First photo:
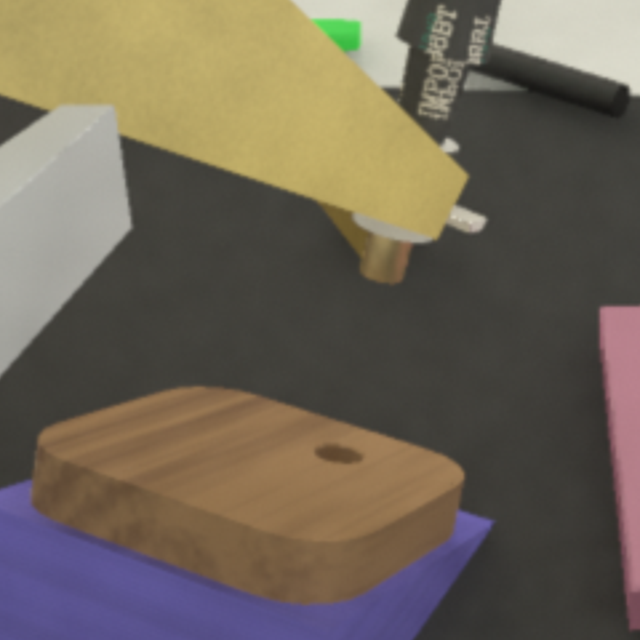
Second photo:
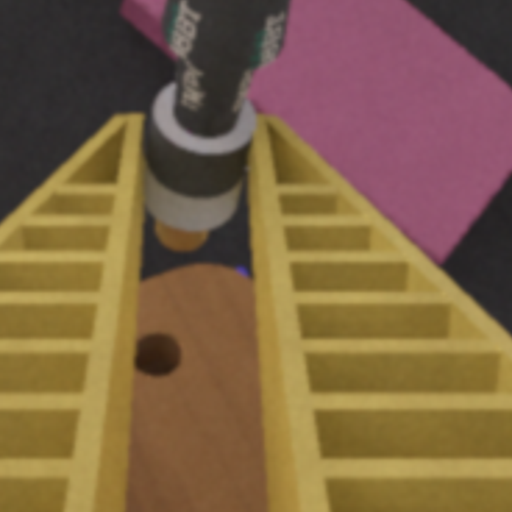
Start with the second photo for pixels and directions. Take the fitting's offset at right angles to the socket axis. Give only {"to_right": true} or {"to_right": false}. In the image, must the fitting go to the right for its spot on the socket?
{"to_right": false}

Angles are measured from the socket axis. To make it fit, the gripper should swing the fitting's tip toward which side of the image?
Right

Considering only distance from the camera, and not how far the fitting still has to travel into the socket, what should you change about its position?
Move it farther from the camera

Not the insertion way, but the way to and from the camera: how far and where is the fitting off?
1 mm too close to the camera

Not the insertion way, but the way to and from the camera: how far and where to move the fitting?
1 mm farther from the camera
